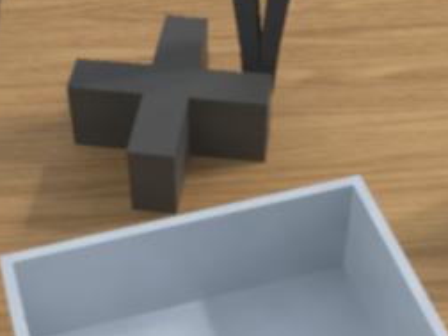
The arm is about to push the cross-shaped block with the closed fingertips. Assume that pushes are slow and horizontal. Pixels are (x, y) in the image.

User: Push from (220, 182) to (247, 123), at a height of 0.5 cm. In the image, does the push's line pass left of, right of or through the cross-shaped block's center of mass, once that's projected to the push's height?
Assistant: Right of it

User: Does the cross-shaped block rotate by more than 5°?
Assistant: Yes.
